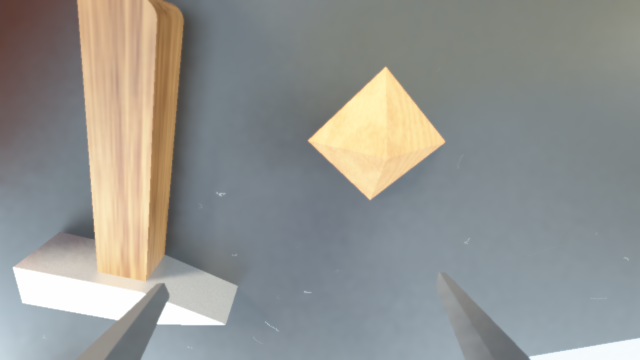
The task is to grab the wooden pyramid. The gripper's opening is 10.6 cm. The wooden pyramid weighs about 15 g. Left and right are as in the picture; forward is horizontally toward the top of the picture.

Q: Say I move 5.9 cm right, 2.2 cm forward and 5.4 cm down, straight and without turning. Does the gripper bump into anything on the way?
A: No.

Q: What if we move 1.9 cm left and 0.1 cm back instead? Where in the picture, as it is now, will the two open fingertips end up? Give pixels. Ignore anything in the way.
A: (119, 291) and (388, 281)

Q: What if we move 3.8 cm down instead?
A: (203, 228) and (408, 220)

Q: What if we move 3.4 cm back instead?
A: (187, 341) and (421, 333)

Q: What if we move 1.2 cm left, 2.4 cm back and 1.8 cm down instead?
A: (172, 291) and (387, 283)
